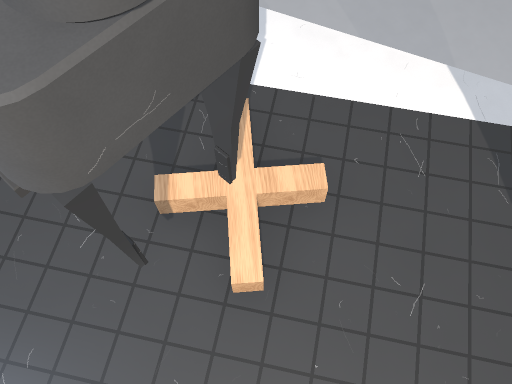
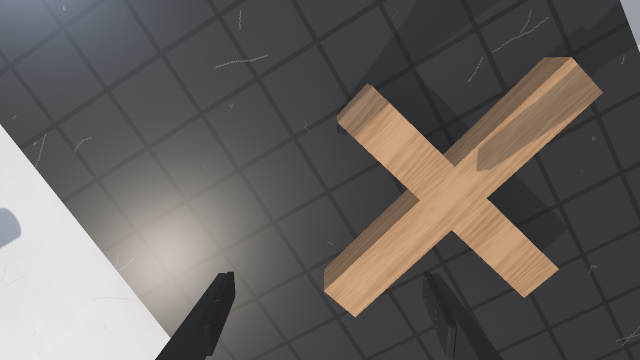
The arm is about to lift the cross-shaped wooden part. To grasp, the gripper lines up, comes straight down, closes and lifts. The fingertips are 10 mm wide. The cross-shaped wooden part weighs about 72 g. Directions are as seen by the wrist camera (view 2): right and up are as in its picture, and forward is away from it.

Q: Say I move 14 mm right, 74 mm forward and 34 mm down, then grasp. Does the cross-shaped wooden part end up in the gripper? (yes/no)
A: no

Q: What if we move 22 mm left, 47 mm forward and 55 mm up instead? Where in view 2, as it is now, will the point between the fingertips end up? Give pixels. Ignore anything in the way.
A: (277, 136)

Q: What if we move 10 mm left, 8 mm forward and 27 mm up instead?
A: (300, 202)

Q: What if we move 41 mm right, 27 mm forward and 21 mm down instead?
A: (429, 318)

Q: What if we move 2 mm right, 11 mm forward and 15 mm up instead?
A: (333, 235)

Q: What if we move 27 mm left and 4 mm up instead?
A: (250, 273)

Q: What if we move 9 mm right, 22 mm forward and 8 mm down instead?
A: (348, 290)

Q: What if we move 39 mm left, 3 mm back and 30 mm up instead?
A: (212, 197)
